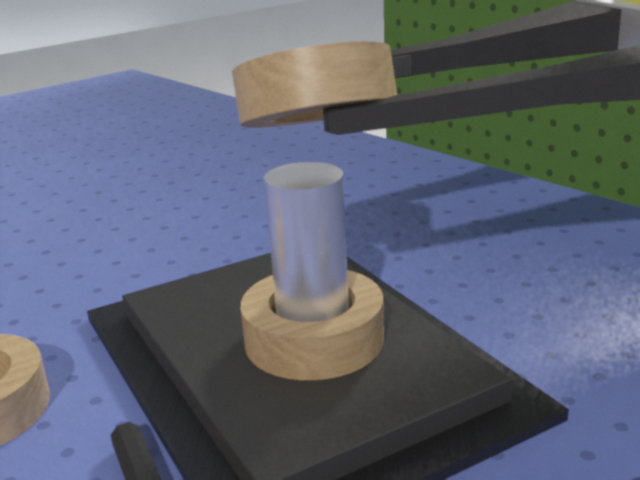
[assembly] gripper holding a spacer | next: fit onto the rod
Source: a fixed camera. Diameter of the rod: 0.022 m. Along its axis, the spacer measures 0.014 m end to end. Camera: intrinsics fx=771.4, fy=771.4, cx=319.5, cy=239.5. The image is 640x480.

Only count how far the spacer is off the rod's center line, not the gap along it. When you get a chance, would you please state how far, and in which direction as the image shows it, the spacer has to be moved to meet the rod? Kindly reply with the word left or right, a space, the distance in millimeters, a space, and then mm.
left 5.3 mm
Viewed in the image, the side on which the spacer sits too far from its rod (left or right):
Right
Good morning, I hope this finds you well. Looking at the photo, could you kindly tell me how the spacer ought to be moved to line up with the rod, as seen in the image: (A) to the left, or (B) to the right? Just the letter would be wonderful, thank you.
A
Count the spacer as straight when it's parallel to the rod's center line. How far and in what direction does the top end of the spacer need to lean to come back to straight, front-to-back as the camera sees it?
21.3° toward the camera
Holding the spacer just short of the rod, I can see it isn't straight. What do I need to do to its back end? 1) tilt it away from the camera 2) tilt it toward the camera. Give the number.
2
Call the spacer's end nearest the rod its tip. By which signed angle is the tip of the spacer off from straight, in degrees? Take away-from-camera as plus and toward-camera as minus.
-21.3°
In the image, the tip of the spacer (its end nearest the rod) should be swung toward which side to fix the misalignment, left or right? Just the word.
left
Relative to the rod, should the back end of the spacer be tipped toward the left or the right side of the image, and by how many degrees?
Toward the right side, 5.3 degrees
